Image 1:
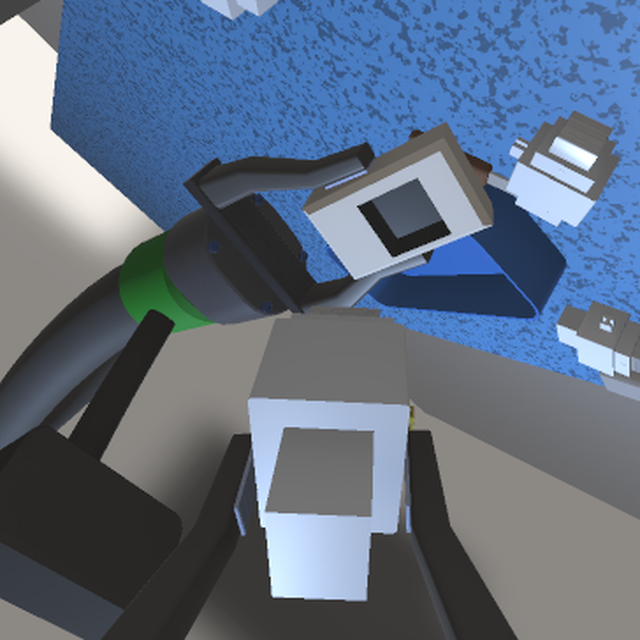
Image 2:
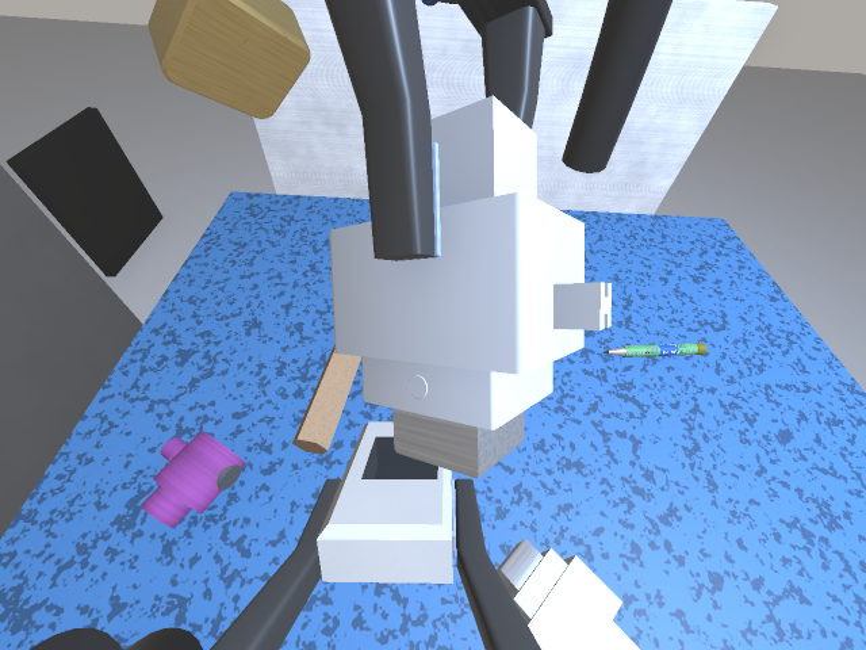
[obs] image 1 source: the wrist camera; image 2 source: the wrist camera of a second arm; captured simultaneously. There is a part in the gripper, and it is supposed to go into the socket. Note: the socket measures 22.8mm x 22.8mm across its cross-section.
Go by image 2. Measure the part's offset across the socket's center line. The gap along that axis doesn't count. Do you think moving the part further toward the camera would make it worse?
Yes

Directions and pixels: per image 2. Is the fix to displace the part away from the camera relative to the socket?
Yes

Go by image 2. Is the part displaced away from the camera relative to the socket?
No

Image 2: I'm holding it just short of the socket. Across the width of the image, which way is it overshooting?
To the right.

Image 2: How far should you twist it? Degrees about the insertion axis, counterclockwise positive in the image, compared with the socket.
+34

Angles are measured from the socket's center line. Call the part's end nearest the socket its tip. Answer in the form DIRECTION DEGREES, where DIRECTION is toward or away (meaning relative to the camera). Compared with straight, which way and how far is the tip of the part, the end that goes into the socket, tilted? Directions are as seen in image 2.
toward 11

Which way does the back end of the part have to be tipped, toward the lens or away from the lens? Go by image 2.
Toward the lens

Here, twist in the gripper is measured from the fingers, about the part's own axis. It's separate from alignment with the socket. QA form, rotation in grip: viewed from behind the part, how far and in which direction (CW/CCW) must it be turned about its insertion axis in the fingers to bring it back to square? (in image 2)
6° CCW
